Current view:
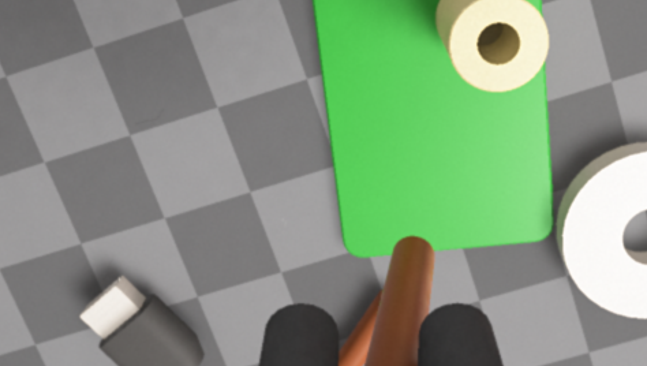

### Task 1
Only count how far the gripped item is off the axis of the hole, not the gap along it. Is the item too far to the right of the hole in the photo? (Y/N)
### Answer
N
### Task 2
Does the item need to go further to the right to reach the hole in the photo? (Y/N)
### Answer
Y
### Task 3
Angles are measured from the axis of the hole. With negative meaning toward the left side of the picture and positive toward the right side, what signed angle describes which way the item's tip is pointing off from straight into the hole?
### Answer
+6°
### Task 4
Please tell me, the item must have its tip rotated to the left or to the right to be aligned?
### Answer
To the left.
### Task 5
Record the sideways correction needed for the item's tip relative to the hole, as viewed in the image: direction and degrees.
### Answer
Left, 6°
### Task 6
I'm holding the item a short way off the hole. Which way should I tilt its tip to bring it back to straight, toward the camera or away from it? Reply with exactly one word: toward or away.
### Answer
toward
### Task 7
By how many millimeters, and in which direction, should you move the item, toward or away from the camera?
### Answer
27.3 mm toward the camera
